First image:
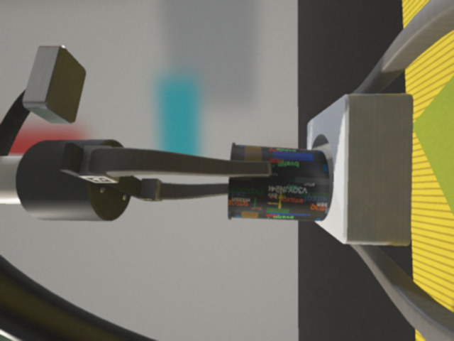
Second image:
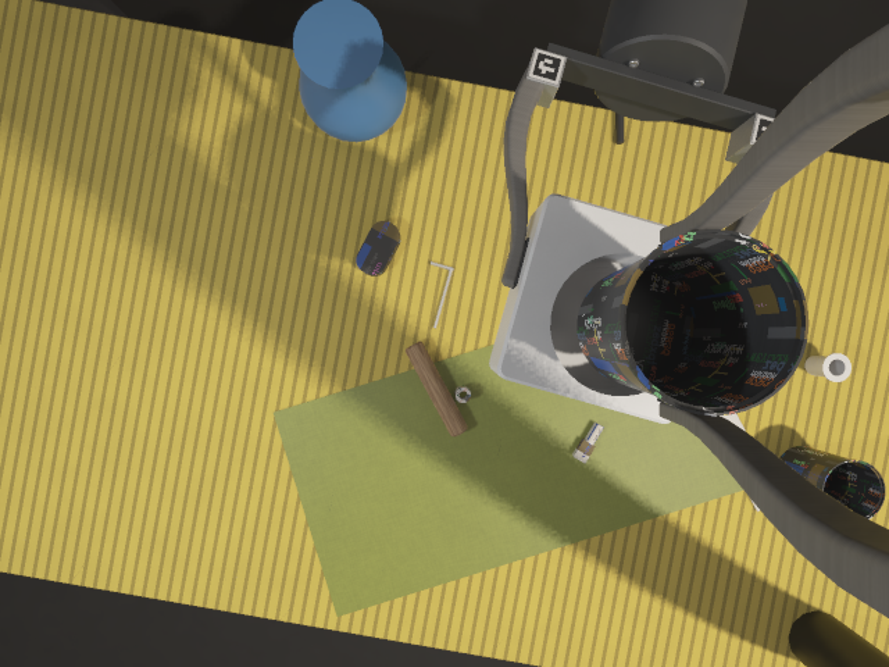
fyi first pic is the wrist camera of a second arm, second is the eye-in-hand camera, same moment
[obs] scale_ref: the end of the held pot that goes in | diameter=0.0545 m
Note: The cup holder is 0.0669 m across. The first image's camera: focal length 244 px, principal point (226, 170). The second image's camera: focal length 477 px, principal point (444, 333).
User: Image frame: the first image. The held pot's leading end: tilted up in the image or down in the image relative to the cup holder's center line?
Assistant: down
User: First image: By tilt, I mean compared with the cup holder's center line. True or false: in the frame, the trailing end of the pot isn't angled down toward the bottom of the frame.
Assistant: True
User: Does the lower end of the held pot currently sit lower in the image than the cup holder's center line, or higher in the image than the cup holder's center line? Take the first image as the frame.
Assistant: lower
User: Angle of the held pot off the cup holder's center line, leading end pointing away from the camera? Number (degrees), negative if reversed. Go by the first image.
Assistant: +1
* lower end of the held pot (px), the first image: (317, 185)
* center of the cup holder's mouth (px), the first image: (318, 177)
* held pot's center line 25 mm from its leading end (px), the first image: (284, 183)
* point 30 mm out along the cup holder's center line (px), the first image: (279, 177)
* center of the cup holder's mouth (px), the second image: (621, 325)
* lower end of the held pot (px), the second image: (635, 326)
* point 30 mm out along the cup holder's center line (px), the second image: (650, 324)
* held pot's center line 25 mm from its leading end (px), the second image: (658, 325)
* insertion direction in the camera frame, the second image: [-0.02, -0.01, 1.00]
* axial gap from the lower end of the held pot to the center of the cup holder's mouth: 1.3 mm
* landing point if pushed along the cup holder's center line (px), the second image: (634, 326)
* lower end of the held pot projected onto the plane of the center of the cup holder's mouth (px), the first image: (318, 185)
